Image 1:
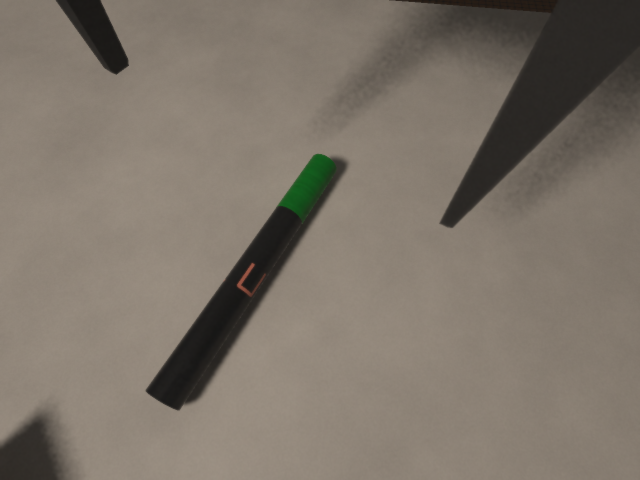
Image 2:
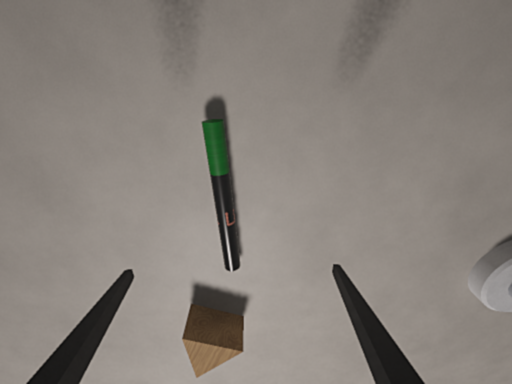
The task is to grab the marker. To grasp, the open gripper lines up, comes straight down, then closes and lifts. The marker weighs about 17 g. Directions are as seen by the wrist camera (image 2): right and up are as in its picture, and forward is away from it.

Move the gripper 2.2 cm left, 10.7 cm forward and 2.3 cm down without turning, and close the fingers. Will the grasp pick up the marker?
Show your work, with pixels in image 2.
Open fingertips: (165, 259) and (275, 256)
Their height above the table: 0.7 cm
Way in: clear.
The fingers overlap it by 0.9 cm from their tips.
Width at the pads: 1.5 cm
Once gripped, the pads press on it head-on.
Weight: about 17 g
Center of mass: (224, 203), 6.2 cm horizontally from the middle of where it's gripped
The pads can hold that.
Answer: Yes.
